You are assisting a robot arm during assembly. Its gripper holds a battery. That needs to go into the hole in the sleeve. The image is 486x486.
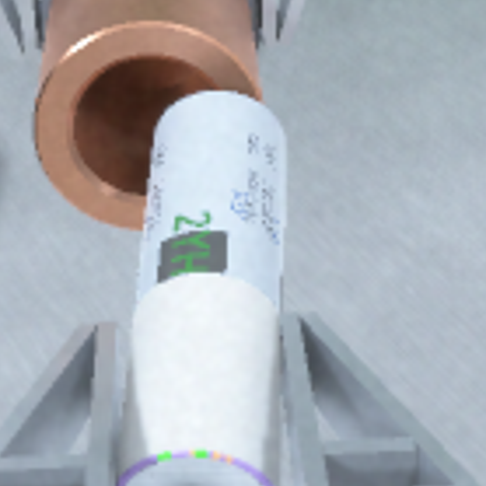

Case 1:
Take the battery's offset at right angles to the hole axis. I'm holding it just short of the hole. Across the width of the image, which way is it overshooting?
To the right.
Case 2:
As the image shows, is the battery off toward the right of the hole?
Yes
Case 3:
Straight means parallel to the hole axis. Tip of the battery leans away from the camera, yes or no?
No
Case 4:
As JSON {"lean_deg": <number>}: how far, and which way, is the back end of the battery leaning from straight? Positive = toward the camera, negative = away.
{"lean_deg": -12}
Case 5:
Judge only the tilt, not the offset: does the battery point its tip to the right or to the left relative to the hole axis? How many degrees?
5° right
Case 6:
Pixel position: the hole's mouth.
[149, 131]
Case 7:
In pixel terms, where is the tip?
[219, 141]
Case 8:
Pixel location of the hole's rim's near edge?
[145, 60]
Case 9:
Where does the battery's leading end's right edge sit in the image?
[284, 141]
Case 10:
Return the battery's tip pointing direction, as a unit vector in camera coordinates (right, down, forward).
[0.06, -0.59, 0.80]
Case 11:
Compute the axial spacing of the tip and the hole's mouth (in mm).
2.8
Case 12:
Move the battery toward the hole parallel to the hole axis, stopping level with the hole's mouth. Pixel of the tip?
[218, 129]
